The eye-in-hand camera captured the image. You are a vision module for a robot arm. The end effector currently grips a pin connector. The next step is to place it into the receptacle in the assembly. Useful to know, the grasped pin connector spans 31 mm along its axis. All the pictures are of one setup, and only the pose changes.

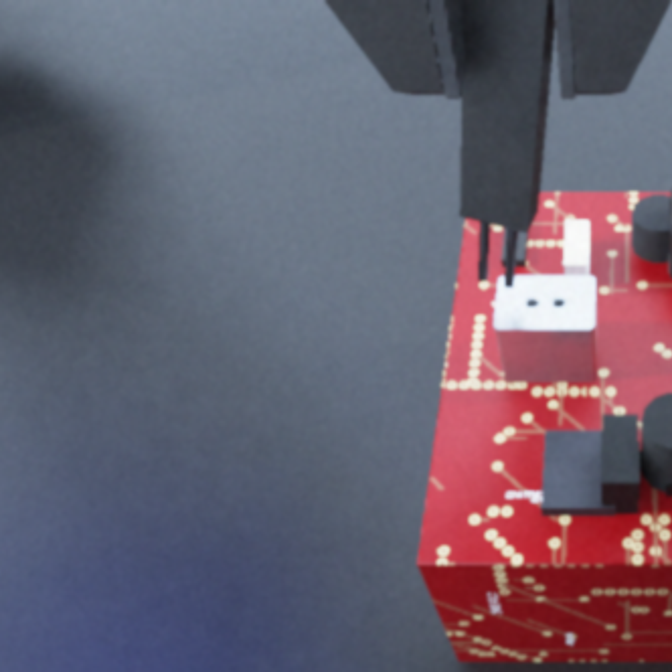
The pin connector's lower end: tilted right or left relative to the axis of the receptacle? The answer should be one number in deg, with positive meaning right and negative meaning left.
-10

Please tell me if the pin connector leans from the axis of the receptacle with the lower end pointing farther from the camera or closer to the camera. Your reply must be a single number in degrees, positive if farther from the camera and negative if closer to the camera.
-7
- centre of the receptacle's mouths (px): [545, 302]

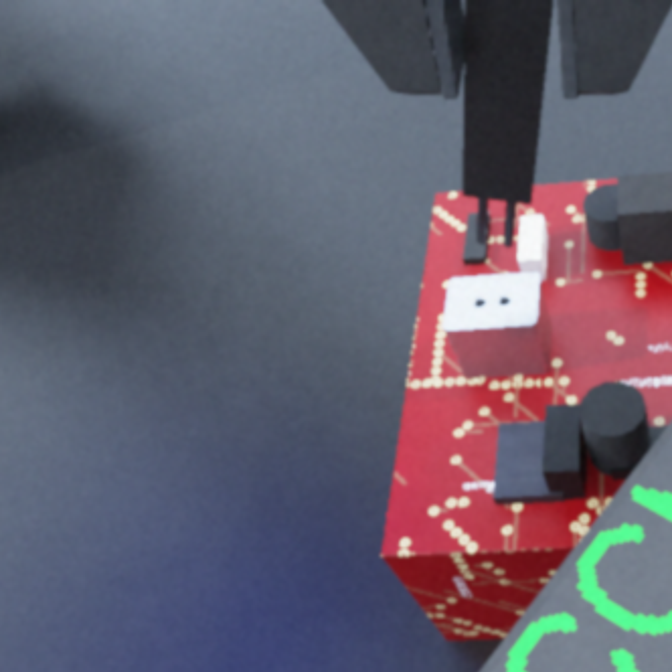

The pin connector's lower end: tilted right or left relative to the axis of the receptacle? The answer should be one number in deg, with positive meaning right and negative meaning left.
-14

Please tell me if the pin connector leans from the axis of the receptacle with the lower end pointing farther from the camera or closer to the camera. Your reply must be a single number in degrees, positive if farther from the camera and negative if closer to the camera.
8
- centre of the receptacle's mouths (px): [491, 300]

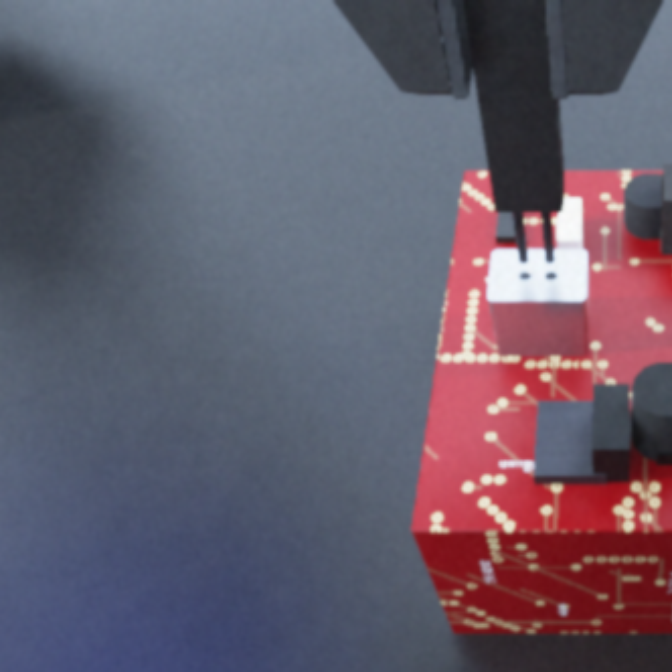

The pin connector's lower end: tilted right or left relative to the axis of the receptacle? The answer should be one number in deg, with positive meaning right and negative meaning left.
0

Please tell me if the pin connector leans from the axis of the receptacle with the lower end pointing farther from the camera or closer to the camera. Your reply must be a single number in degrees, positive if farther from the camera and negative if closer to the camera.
0
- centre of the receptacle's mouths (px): [538, 274]

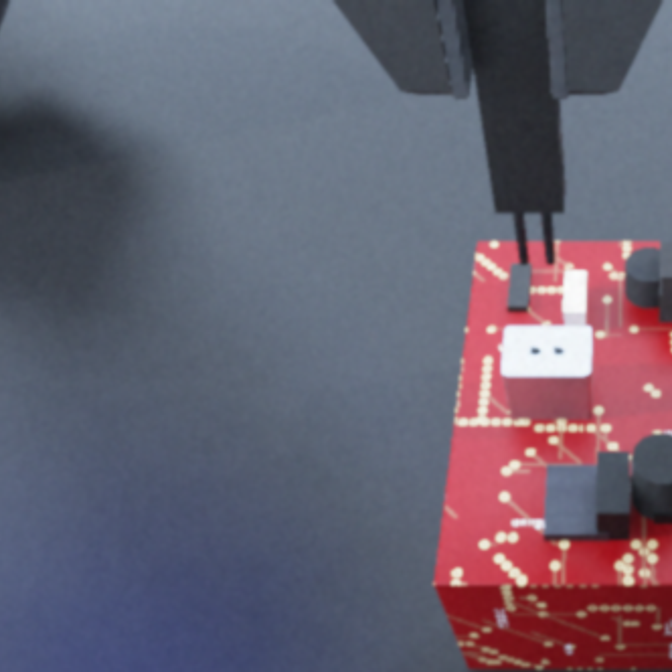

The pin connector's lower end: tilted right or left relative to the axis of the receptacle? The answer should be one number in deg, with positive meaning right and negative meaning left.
0

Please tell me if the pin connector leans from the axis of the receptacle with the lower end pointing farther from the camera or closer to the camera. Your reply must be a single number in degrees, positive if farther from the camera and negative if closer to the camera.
0
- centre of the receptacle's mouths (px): [547, 350]

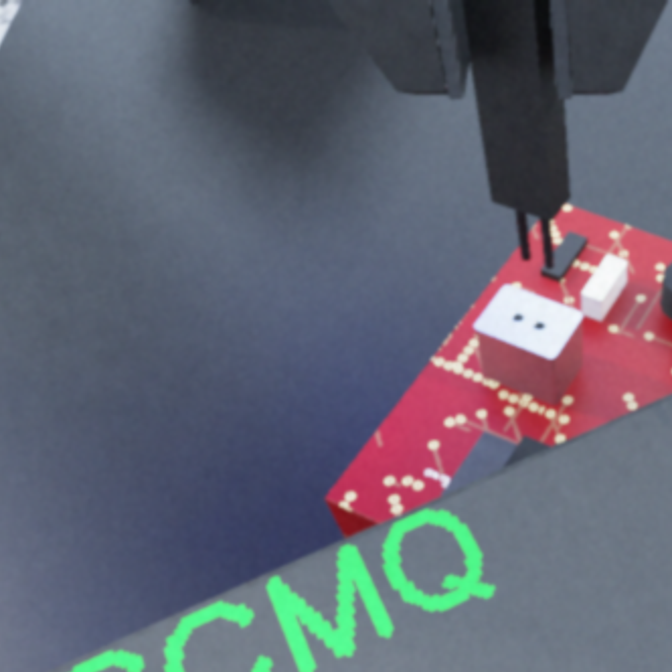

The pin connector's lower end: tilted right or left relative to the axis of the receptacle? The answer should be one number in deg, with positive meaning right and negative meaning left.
2

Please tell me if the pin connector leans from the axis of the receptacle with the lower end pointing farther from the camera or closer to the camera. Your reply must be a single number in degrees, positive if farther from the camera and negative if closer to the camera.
-1
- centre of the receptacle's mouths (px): [528, 320]

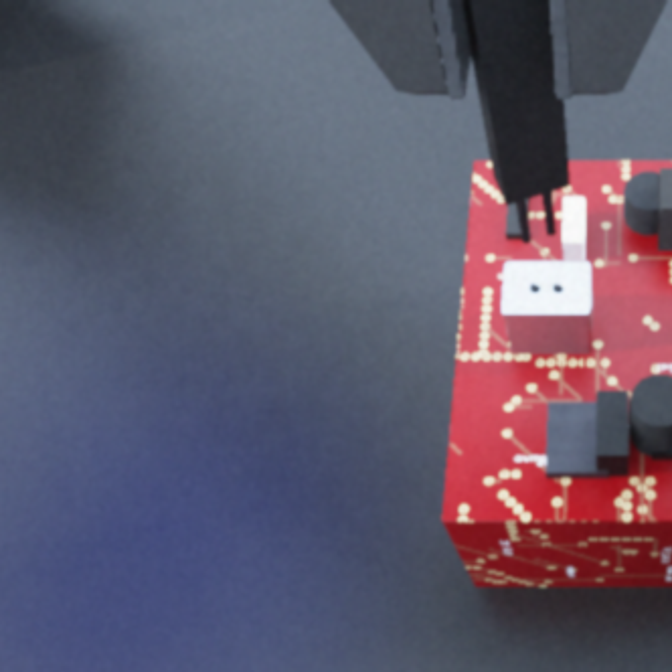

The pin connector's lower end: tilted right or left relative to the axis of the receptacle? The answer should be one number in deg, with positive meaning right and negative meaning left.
0

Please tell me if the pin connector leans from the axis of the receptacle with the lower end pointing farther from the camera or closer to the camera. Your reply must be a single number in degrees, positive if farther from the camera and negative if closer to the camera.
0
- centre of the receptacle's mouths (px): [546, 287]

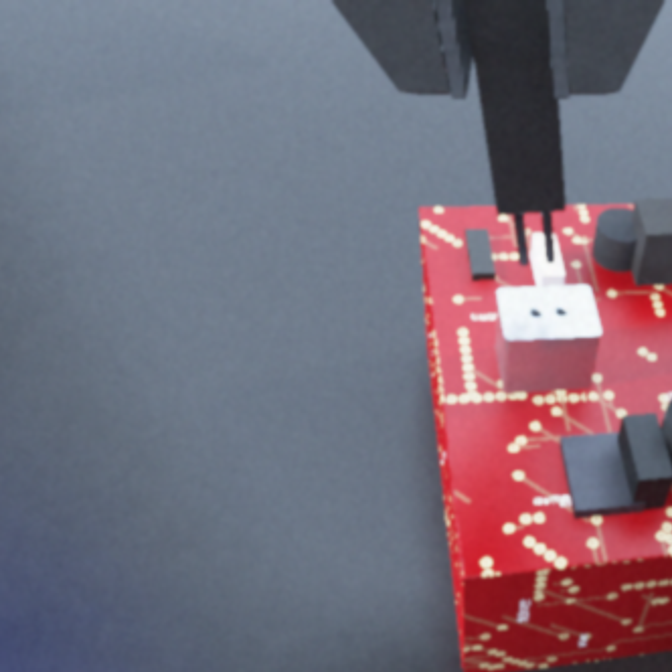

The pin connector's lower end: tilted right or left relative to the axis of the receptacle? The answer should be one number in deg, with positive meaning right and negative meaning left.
8

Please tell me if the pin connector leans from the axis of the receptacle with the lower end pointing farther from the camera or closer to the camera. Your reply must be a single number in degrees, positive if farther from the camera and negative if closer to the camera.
2
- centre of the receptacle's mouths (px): [548, 311]

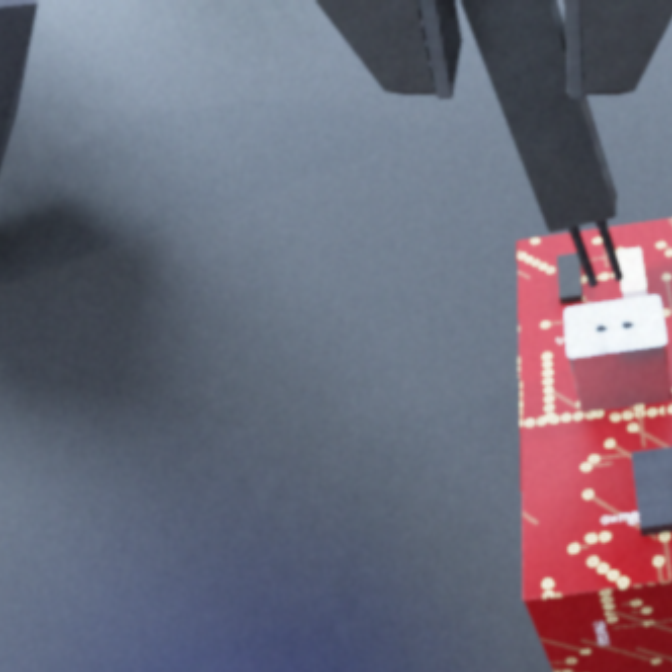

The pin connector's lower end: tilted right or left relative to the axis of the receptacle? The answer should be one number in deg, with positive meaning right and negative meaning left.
9

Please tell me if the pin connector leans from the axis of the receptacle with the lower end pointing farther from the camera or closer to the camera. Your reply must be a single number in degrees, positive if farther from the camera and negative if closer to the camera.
-7
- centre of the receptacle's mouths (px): [614, 325]
